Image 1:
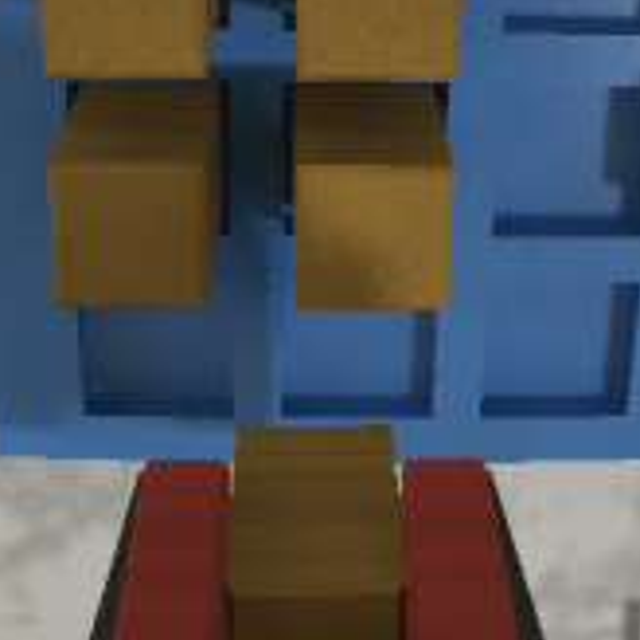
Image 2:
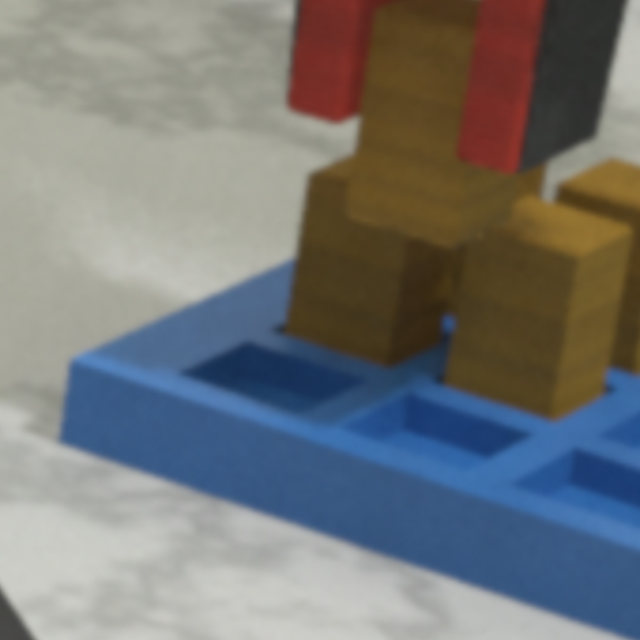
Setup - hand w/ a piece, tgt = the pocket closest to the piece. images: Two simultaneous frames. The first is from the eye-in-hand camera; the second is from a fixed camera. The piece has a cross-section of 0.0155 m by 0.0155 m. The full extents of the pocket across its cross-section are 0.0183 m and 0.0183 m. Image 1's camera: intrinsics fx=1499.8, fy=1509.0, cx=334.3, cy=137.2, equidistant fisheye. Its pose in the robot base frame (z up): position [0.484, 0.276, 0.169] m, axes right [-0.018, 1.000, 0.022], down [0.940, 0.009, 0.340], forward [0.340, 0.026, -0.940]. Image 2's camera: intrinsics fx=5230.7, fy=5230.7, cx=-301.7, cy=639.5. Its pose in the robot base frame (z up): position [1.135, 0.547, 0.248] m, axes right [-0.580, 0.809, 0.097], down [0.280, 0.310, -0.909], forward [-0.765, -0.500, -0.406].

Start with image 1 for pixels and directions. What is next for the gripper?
Shift the piece 5.5 mm to the right. Then slide it straight in.
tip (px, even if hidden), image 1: (315, 486)
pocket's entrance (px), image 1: (358, 352)
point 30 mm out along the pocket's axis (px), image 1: (369, 492)
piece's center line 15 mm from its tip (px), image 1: (315, 572)
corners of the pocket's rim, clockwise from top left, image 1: (281, 281), (439, 282), (432, 418), (281, 418)
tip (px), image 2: (427, 220)
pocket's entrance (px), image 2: (437, 431)
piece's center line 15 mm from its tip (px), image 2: (445, 106)
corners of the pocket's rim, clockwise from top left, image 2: (339, 428), (408, 393), (534, 434), (467, 471)
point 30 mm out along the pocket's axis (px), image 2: (474, 208)
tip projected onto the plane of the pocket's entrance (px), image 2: (394, 421)
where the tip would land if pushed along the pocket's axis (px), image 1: (312, 361)
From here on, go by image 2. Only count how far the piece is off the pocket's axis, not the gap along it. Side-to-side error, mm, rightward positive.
-5.4 mm
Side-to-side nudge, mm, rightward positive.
5.4 mm
